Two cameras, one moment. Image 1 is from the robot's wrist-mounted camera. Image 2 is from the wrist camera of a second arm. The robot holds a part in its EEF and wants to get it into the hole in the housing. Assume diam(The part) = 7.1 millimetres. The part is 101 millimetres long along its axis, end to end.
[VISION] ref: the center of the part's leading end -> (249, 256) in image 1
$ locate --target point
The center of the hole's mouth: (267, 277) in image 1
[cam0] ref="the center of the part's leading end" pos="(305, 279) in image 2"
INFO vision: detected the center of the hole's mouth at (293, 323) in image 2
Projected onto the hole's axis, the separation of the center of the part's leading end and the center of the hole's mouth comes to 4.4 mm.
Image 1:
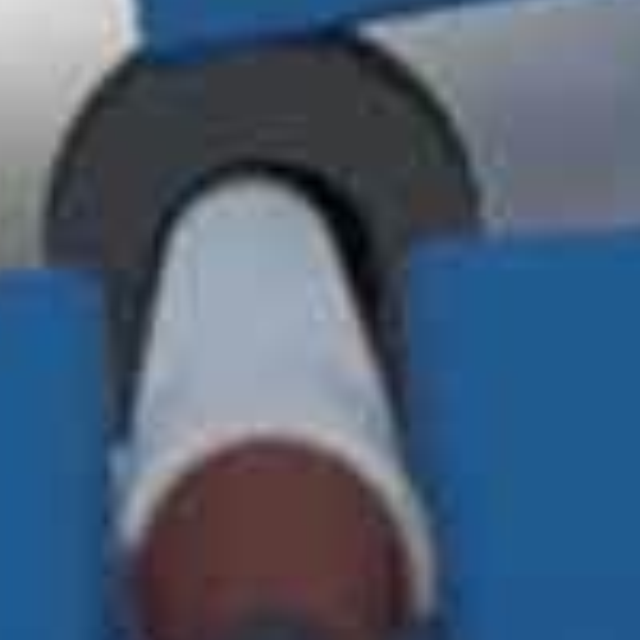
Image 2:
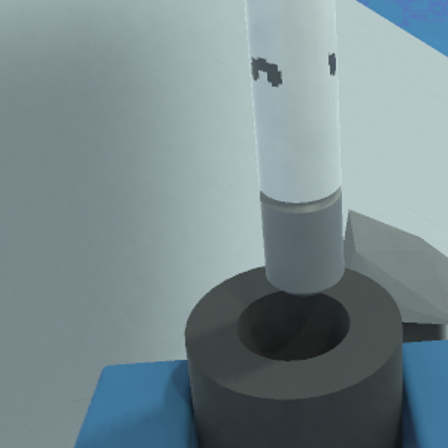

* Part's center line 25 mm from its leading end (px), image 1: (253, 309)
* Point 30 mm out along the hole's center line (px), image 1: (275, 346)
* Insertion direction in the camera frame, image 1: [0.01, 0.15, 0.99]
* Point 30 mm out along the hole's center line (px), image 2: (272, 12)
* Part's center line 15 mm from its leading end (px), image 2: (297, 130)
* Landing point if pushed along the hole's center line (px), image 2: (307, 318)
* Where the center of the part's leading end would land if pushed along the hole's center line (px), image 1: (248, 249)
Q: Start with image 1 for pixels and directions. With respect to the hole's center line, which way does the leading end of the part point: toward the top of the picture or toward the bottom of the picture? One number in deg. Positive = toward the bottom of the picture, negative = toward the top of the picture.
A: 0
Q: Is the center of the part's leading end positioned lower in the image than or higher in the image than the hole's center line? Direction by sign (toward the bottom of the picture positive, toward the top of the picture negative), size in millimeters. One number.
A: -1.2
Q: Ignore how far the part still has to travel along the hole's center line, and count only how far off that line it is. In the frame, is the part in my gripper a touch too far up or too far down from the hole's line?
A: up
